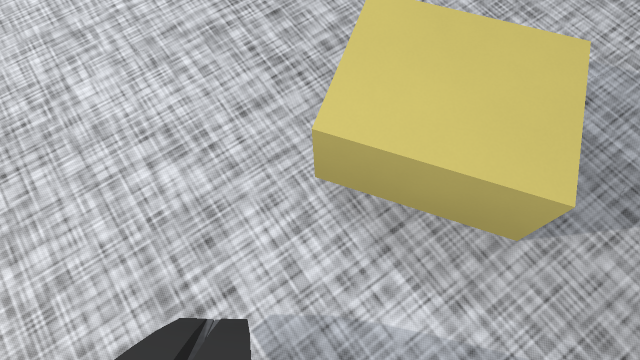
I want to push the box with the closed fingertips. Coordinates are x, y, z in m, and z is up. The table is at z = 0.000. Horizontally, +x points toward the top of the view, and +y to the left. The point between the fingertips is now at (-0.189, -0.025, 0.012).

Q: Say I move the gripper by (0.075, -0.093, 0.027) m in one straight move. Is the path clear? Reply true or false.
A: false

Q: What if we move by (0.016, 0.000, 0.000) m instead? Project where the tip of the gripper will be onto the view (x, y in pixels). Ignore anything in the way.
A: (221, 266)

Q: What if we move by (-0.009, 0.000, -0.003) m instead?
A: (214, 359)
